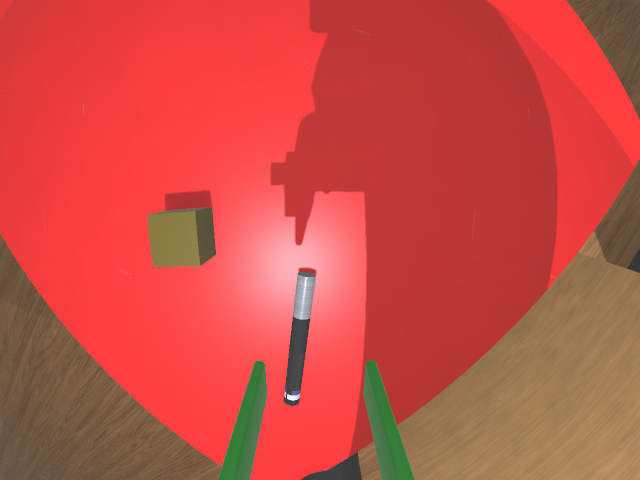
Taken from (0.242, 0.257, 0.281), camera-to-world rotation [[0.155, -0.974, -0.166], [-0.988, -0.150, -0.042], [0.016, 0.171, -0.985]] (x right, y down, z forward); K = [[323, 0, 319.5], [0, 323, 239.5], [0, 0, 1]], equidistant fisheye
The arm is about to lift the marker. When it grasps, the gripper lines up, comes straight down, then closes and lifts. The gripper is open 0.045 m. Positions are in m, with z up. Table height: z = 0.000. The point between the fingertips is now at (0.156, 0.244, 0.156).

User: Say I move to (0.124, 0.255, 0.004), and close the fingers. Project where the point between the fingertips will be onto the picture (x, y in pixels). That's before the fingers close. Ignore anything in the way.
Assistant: (298, 313)

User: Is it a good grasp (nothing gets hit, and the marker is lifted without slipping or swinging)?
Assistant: Yes

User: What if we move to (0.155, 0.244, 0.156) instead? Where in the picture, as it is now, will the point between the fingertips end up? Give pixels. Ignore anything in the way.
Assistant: (314, 382)

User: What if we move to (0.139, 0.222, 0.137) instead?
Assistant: (350, 390)

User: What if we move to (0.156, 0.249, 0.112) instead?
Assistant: (307, 336)

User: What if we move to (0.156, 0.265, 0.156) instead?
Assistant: (269, 373)
